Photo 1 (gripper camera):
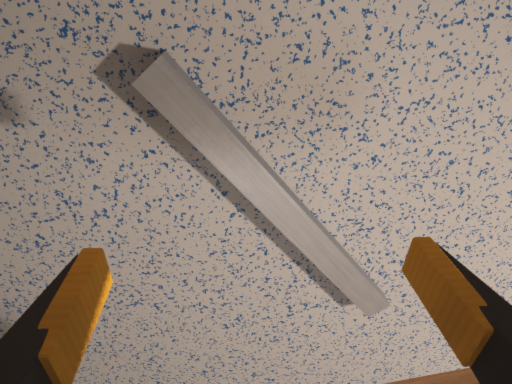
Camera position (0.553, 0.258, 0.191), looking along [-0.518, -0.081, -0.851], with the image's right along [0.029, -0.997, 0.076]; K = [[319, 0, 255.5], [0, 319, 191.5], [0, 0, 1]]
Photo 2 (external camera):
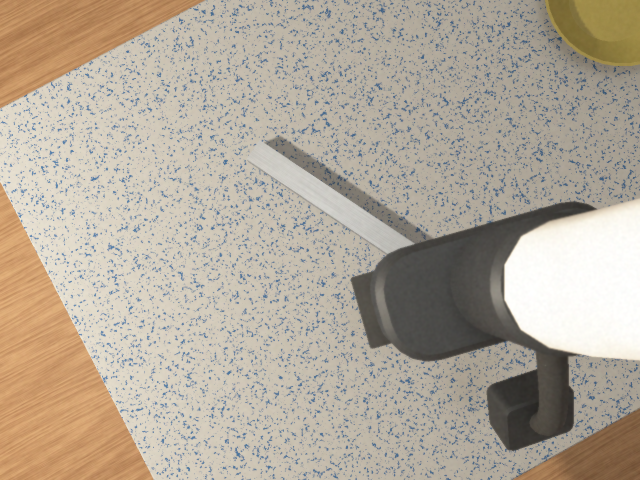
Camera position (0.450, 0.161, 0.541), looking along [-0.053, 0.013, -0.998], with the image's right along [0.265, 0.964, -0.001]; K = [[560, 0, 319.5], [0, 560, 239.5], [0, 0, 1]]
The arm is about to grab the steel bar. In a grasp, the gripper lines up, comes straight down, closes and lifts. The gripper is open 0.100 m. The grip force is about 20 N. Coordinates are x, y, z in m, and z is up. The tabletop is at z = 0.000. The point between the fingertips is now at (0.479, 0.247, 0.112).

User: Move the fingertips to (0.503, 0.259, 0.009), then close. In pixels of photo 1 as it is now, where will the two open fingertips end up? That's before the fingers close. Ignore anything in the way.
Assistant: (136, 101) and (313, 101)

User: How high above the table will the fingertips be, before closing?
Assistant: 0.009 m

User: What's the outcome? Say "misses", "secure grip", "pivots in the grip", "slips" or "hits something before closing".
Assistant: pivots in the grip

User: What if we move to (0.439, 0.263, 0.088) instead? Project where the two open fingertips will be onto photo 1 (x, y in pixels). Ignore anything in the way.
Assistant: (108, 293) and (328, 284)

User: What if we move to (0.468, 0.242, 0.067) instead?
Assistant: (156, 212) and (367, 207)

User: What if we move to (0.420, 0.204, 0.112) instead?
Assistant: (242, 361) and (463, 348)

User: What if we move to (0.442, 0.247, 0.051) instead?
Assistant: (158, 235) and (337, 229)

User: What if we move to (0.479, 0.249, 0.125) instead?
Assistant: (86, 299) and (420, 284)

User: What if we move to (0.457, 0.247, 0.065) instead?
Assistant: (149, 229) and (351, 223)
